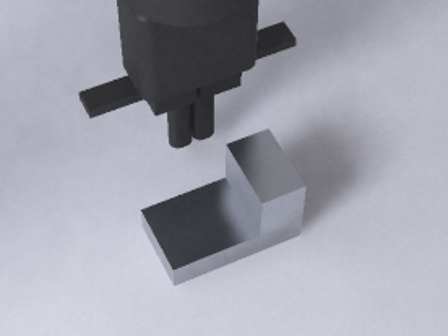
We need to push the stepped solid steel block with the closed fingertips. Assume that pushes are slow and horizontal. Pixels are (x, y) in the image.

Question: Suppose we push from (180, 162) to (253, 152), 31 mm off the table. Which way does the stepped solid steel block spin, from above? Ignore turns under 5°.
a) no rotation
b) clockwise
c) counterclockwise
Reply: b
